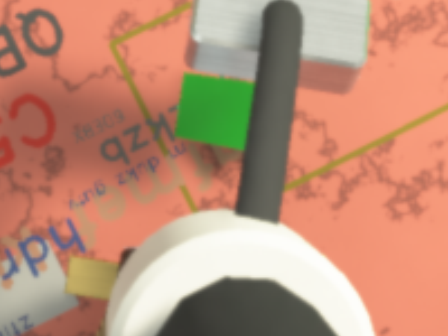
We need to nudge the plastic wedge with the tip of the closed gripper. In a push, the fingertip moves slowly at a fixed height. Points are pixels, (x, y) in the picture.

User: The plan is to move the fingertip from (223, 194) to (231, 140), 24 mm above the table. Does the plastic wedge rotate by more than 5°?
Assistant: No.
